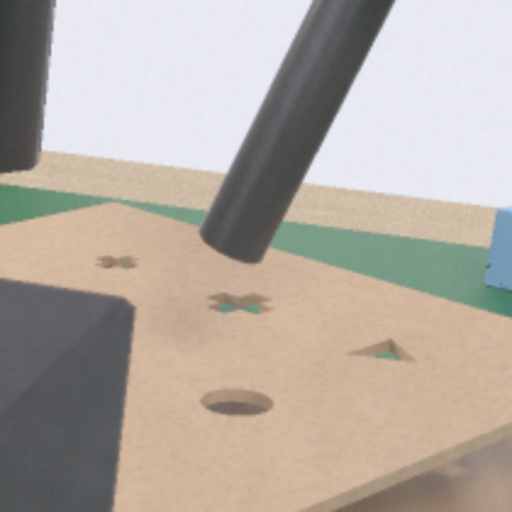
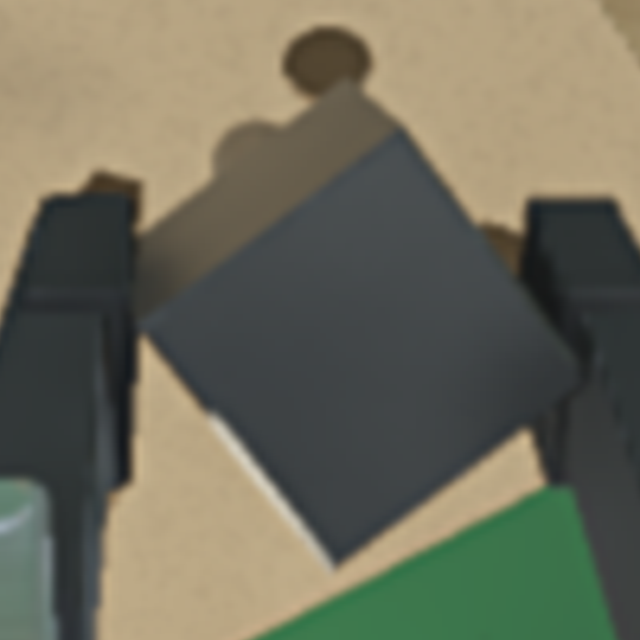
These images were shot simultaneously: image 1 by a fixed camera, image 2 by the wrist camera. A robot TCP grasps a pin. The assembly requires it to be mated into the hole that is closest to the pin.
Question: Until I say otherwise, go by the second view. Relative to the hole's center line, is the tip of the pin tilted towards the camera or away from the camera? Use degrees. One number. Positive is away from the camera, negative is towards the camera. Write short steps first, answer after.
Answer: If it were straight, the pin would be seen about 32° from end-on
It's seen about 10° from end-on
Its rear end leans 32 - 10 = 22° towards the camera, so its tip points away from the camera
So: 22
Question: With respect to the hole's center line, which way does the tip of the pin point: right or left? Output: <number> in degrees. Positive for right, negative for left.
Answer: -6
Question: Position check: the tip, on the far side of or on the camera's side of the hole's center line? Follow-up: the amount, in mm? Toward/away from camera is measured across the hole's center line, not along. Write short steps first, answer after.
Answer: The second view: tip at (257, 166), hole at (327, 66)
The first view: tip at (228, 248), hole at (237, 402)
Let g be the gap along the axis, d the offset away from the second view's camera, and s the offset to the right in the second view
s ≈ -7.6 mm
In the second view it looks 9.0 mm out along the axis: 0.49 g + 0.87 d + 0.03 s = 9.0
In the first view it looks 20.2 mm out along the axis: 0.93 g - 0.1 d - 0.36 s = 20.2
Solving: g = 18.8 mm, d = 0.0 mm
So: 0.0 mm
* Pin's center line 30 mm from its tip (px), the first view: (333, 41)
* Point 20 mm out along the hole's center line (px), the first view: (244, 256)
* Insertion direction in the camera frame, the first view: [-0.01, 0.94, 0.33]
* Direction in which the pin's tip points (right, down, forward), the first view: [-0.40, 0.85, 0.34]
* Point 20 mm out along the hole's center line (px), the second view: (337, 167)
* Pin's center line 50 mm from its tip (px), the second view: (319, 273)
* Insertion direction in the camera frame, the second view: [0.00, -0.57, 0.82]
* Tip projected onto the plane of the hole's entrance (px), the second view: (254, 70)
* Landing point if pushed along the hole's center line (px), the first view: (222, 381)
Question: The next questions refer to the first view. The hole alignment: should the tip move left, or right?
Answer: Right
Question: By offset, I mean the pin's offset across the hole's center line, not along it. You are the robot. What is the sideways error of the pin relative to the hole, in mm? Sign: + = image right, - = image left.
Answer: -2.0 mm
